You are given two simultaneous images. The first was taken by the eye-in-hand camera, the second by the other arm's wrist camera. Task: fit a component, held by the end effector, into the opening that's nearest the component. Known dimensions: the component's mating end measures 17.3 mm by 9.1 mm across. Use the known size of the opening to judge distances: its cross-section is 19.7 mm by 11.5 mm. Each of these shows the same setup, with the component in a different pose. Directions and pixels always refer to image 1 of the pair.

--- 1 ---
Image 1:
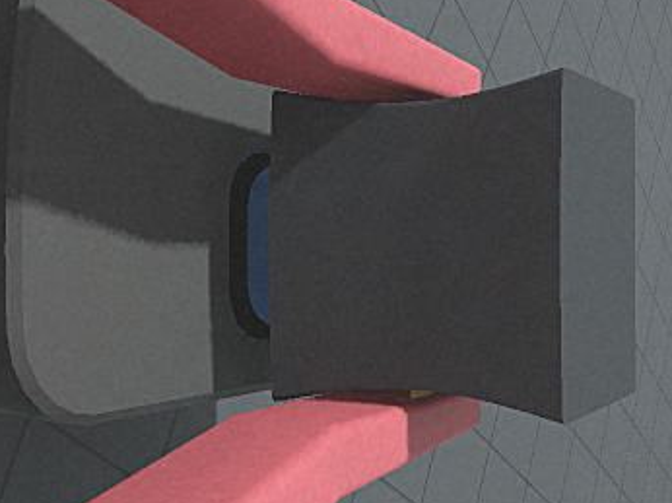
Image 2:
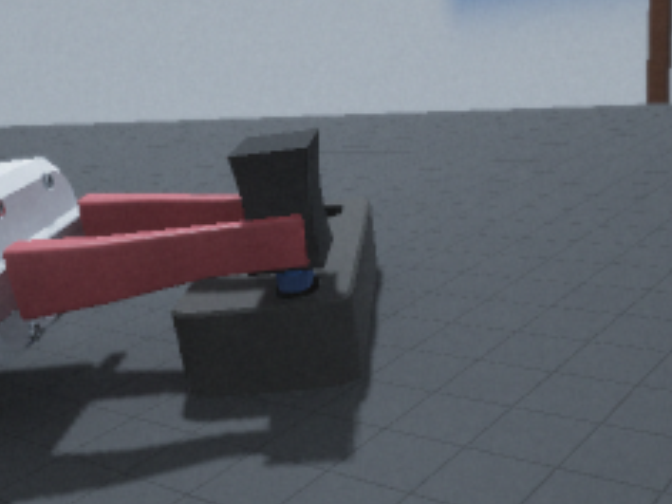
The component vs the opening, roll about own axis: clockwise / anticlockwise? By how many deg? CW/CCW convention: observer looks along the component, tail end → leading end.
0°
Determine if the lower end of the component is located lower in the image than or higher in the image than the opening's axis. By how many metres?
0.0000 m
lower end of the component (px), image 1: (272, 245)

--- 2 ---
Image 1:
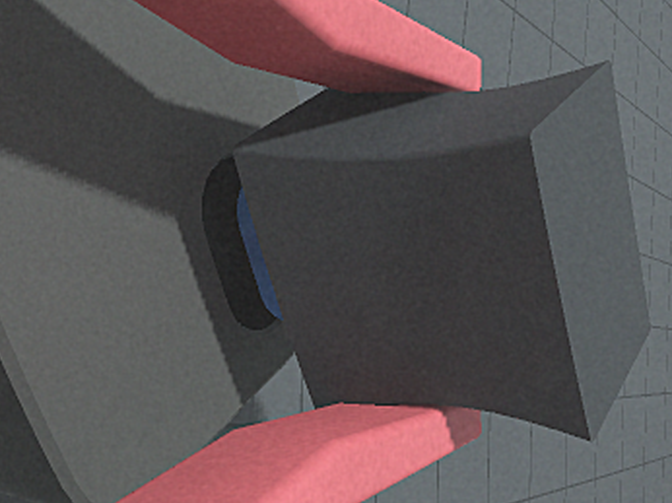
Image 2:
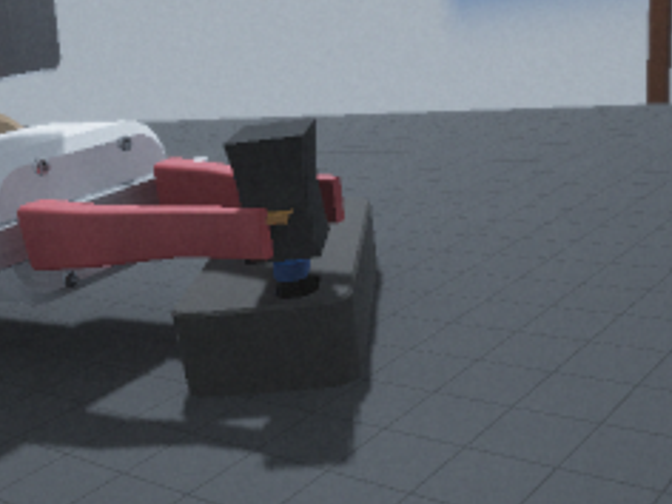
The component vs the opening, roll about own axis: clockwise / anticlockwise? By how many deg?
0°
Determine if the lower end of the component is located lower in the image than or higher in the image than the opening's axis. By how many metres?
0.0000 m
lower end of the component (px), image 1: (273, 244)
